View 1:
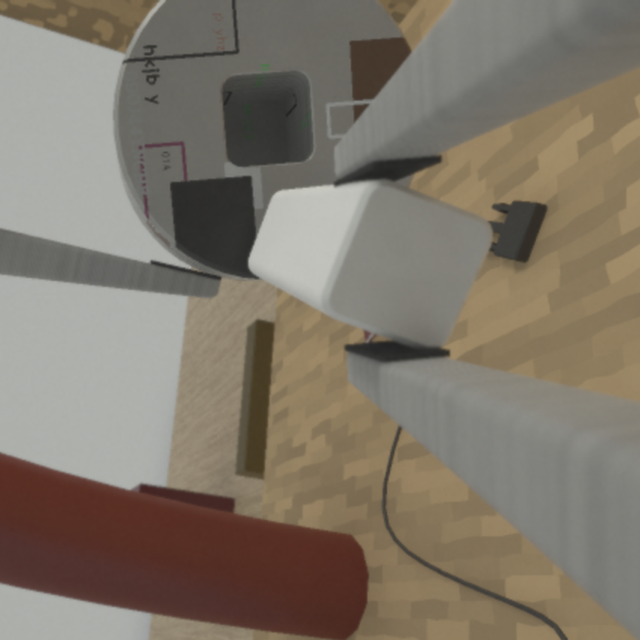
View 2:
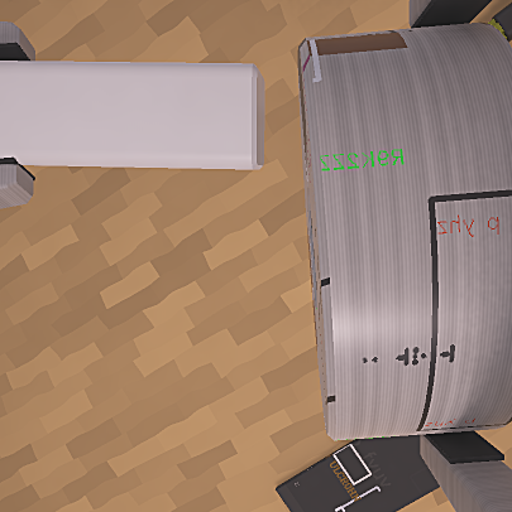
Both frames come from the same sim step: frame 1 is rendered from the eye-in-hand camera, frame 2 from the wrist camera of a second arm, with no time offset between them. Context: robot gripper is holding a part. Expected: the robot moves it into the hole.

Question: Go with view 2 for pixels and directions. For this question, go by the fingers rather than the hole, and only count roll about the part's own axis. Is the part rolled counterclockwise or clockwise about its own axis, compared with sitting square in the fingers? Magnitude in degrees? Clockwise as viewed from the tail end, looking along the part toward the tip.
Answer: clockwise, 25 degrees

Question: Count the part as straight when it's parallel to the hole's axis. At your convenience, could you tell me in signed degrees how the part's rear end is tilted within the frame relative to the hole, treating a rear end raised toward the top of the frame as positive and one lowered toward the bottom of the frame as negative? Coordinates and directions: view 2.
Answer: +6°

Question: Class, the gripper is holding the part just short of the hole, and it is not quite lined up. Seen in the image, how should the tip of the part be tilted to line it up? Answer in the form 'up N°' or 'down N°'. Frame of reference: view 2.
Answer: up 6°

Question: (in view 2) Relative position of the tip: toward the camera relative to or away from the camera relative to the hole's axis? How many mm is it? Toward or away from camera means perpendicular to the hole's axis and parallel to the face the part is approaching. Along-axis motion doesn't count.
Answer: away, 14.4 mm

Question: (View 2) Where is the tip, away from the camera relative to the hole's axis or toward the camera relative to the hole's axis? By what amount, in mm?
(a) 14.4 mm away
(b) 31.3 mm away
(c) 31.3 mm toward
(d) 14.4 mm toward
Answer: a

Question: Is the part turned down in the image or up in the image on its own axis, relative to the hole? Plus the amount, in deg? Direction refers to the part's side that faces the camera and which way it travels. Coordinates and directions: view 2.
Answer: down, 25 degrees

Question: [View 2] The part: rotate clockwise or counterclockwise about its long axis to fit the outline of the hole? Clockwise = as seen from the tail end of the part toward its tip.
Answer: counterclockwise

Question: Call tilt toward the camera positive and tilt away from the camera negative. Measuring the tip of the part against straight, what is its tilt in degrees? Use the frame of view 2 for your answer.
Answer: +2°
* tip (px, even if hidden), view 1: (299, 243)
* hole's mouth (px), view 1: (268, 118)
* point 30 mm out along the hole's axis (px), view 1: (298, 79)
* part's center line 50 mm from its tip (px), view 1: (376, 261)
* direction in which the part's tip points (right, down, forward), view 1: [-0.07, -0.23, 0.97]
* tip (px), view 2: (260, 120)
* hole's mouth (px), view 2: (312, 248)
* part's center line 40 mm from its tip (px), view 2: (60, 117)
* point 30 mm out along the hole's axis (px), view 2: (147, 261)
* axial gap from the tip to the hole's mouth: 7.9 mm
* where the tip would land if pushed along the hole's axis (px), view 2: (300, 117)
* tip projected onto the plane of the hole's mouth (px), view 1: (291, 246)

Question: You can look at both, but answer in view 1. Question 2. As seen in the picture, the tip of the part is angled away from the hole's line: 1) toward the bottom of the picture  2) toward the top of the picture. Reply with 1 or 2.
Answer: 2

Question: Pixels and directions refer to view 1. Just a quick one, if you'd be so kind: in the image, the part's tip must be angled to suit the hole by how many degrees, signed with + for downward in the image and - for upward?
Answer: +6°
